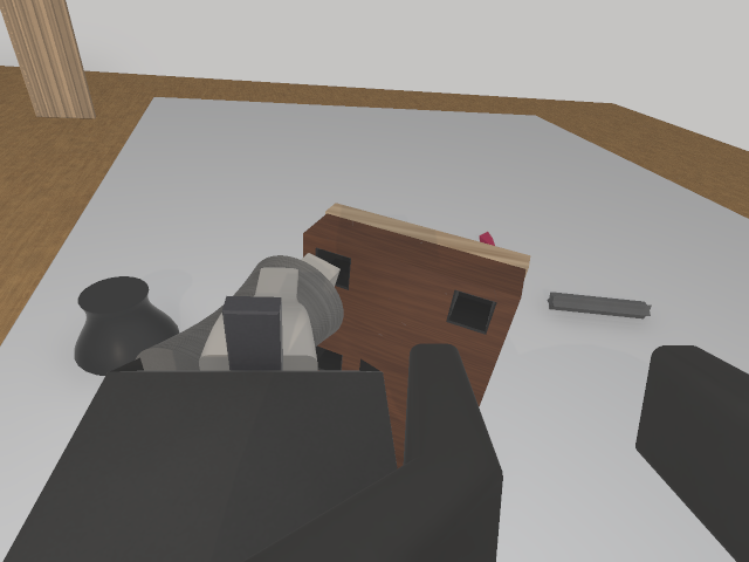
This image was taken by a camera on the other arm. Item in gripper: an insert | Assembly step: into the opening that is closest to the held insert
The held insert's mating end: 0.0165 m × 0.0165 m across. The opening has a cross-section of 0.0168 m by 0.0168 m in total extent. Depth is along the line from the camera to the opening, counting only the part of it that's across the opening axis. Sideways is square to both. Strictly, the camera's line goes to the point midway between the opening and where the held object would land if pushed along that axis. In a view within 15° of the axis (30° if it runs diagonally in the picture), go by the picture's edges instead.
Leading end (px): [320, 274]
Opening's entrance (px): [332, 269]
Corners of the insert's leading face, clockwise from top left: [309, 253], [340, 268], [331, 294], [302, 279]
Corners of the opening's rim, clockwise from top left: [317, 249], [349, 259], [347, 288], [316, 278]
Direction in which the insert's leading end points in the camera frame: [0.36, -0.47, 0.81]
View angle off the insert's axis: 40°
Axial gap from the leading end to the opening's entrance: 8.7 mm
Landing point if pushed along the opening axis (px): [329, 265]
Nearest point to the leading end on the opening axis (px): [324, 278]
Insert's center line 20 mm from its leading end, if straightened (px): [299, 297]
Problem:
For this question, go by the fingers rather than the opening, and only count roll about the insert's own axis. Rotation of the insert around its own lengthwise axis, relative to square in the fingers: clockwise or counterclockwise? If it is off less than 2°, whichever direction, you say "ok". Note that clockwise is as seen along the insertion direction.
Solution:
Clockwise
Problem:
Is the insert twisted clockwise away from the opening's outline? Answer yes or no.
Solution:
Yes
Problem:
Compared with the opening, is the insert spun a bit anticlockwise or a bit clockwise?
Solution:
clockwise
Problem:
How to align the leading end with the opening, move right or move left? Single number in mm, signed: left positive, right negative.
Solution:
-2.3
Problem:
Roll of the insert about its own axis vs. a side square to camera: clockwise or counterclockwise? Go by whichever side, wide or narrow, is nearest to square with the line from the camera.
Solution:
Counterclockwise
